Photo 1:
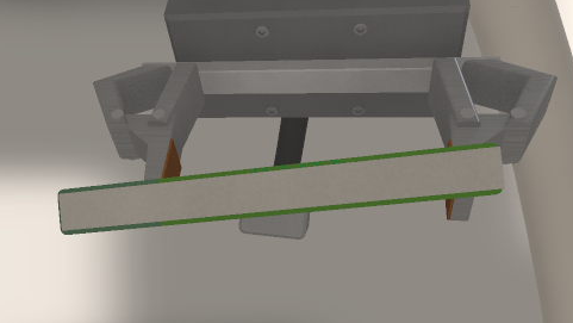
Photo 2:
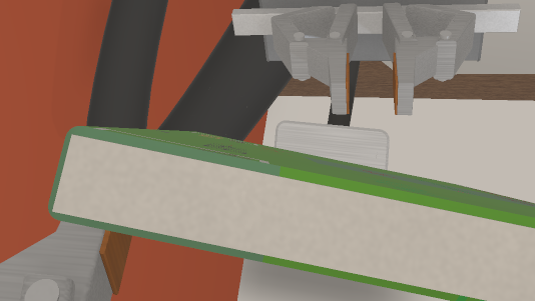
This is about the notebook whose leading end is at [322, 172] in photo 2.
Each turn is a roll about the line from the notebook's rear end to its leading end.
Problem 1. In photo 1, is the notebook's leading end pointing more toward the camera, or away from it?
Toward

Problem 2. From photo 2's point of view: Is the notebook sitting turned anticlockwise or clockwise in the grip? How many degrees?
Clockwise, 7 degrees
